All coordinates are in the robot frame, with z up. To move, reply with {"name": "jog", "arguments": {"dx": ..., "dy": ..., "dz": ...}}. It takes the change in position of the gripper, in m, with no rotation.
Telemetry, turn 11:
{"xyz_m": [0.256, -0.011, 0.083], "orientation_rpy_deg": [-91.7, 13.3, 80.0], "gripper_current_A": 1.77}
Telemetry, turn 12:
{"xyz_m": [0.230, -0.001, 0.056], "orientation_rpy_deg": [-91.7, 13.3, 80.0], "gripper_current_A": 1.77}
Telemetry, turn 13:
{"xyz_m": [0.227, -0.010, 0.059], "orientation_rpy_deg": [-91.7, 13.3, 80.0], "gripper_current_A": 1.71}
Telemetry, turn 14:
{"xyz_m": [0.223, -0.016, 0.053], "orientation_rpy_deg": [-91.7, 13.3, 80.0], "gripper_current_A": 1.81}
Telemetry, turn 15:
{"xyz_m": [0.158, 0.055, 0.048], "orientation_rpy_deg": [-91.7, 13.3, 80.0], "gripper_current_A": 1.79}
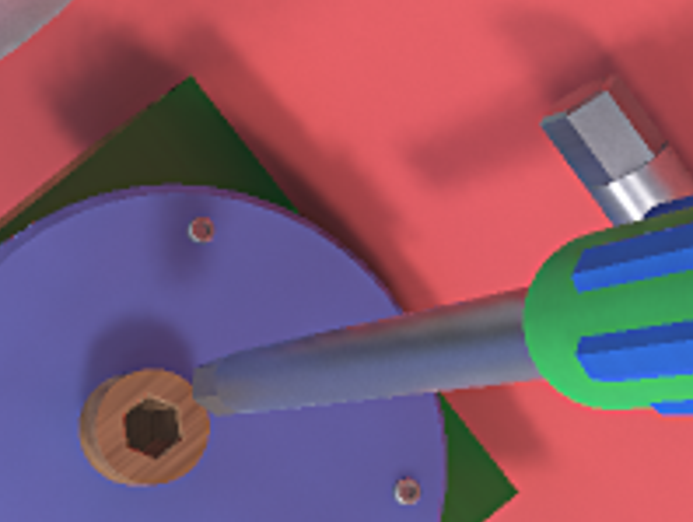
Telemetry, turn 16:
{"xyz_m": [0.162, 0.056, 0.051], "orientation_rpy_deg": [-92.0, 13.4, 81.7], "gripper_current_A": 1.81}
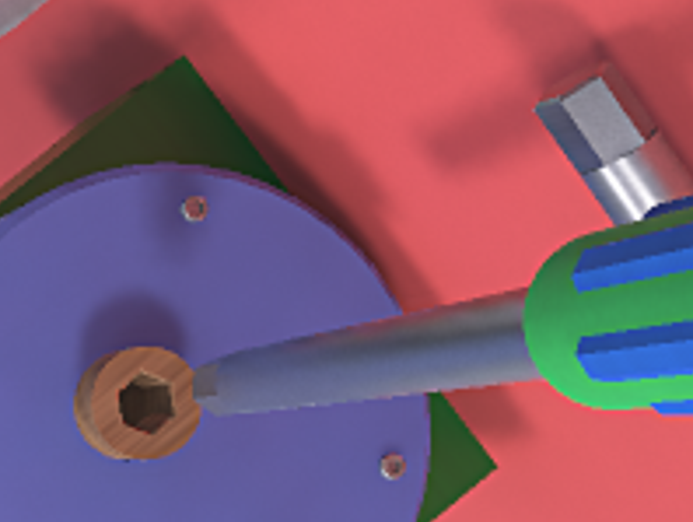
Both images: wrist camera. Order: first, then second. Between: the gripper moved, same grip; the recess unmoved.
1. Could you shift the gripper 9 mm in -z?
{"name": "jog", "arguments": {"dx": 0.000, "dy": 0.000, "dz": -0.009}}

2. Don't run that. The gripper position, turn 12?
[0.230, -0.001, 0.056]
